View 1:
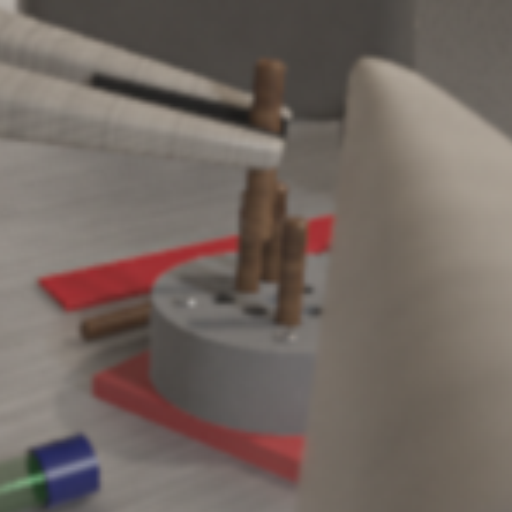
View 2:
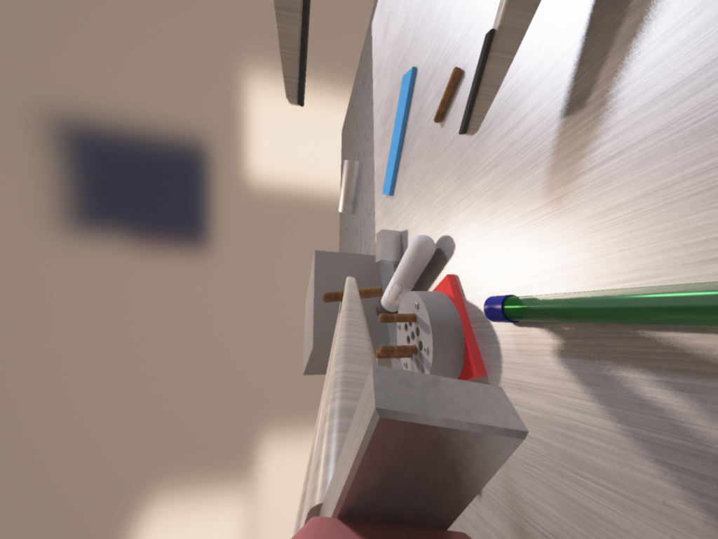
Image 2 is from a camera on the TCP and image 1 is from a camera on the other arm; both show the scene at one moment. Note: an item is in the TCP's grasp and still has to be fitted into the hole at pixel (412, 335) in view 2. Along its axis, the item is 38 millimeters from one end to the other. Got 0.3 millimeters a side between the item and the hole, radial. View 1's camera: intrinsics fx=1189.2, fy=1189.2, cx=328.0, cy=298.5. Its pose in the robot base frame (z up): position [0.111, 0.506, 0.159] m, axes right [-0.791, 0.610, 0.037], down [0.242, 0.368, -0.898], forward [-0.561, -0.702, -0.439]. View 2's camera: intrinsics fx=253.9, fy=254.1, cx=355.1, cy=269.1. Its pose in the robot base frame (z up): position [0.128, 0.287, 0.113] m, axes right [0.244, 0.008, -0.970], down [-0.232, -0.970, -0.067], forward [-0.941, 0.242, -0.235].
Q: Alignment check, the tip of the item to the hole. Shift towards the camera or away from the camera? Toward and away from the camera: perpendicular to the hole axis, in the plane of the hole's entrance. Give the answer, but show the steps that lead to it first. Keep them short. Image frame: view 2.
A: View 2: tip at [382, 291], hole at [412, 335]
View 1: tip at [256, 239], hole at [278, 299]
Let g be the gap along the axis, d the offset away from view 2's camera, and s the offset downward in view 2
s ≈ -30.0 mm
In view 2 it looks 16.8 mm out along the axis: 0.93 g + 0.37 d + 0.03 s = 16.8
In view 1 it looks -5.7 mm across the axis (right is positive): 0.83 d - 0.56 s = -5.7
Solving: g = 29.8 mm, d = -27.1 mm
Answer: away
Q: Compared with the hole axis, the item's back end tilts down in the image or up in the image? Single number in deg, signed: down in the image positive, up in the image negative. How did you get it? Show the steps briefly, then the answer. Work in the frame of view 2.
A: Tip at [382, 291]
30 mm back along its center line: [335, 296]
If it were straight, that would be at [335, 291]
The difference has a component of 5.0 px down in the image
At about 1.61 px/mm, that's 5.0 / 1.61 = 3.1 mm
Its back end leans asin(3.1 / 30) = 6° that way, so its tip points up in the image
Answer: 6
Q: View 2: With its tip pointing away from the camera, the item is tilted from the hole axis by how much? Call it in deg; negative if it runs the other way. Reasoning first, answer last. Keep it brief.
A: If it were straight, the item would be seen about 74° from end-on
It's seen about 78° from end-on
Its back end leans 78 - 74 = 4° away from the camera, so its tip points towards the camera
Answer: -4
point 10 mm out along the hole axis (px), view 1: [281, 263]
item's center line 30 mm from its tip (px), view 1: [267, 99]
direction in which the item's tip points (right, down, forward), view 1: [-0.09, 0.96, 0.25]
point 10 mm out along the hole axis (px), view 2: [399, 336]
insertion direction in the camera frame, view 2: [0.99, 0.02, 0.17]
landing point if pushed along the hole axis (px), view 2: [426, 292]
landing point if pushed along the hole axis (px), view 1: [248, 365]
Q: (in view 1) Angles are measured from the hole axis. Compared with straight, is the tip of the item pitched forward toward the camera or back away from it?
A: The tip is pitched forward toward the camera.
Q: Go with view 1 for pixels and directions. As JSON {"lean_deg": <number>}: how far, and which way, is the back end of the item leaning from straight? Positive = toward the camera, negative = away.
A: {"lean_deg": -7}
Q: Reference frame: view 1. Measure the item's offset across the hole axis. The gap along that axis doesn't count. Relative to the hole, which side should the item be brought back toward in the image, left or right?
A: Right
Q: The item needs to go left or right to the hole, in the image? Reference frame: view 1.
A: Right
